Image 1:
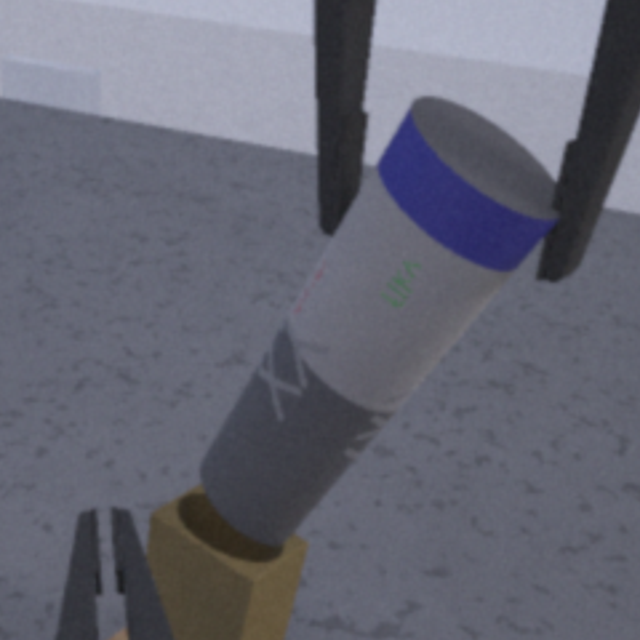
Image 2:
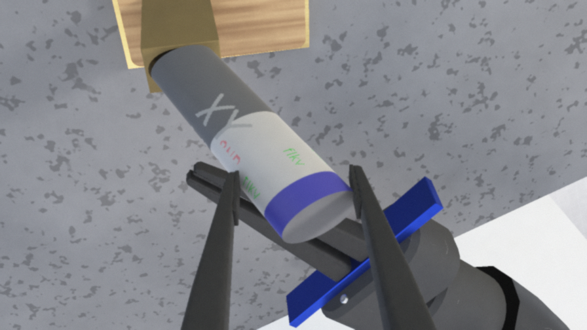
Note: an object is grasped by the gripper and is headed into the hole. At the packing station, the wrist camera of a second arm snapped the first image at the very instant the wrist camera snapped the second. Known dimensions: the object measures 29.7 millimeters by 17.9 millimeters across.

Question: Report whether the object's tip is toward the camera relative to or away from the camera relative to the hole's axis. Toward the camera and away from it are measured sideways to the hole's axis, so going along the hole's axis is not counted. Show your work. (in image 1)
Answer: Image 1: leading end at [245, 498], hole at [229, 526]
Image 2: leading end at [183, 65], hole at [184, 67]
Let g be the gap along the axis, d the offset away from image 1's camera, and s the offset to the right in image 1
s ≈ 2.7 mm
In image 1 it looks 7.7 mm out along the axis: 0.77 g + 0.64 d = 7.7
In image 2 it looks -1.0 mm out along the axis: 0.46 g - 0.71 d - 0.53 s = -1.0
Solving: g = 6.8 mm, d = 3.8 mm
Final answer: away

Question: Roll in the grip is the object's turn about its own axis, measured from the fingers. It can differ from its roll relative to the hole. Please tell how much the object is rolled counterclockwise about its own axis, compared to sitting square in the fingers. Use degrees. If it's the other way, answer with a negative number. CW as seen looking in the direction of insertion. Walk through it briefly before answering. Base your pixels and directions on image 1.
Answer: Across its leading end, its midline runs from [206, 456] to [285, 541]
Square in the fingers, that would run from [205, 457] to [286, 540]
So it's rolled about 2° clockwise
Final answer: -2

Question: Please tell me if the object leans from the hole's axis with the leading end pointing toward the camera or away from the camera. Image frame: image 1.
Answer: away

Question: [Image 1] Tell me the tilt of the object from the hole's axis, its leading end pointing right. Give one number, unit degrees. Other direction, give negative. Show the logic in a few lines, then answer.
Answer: Leading end at [245, 498]
50 mm back along its center line: [333, 373]
If it were straight, that would be at [279, 317]
The difference has a component of 61.6 px right
At about 4.84 px/mm, that's 61.6 / 4.84 = 12.7 mm
Its rear end leans asin(12.7 / 50) = 15° that way, so its leading end points left
Final answer: -15
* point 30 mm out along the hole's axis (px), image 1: [246, 427]
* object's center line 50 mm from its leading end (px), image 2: [239, 127]
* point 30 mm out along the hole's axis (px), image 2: [187, 102]
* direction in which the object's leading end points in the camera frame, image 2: [-0.54, -0.58, 0.61]
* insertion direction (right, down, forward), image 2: [-0.20, -0.60, 0.77]
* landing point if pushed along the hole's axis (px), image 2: [182, 58]
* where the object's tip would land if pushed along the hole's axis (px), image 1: [241, 519]

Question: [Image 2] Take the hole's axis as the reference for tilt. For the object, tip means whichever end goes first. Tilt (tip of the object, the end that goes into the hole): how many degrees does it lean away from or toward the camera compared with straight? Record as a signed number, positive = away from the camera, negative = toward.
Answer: -4°

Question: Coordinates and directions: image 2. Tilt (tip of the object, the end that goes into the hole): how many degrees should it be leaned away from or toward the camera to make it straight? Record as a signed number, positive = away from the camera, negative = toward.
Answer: 4°
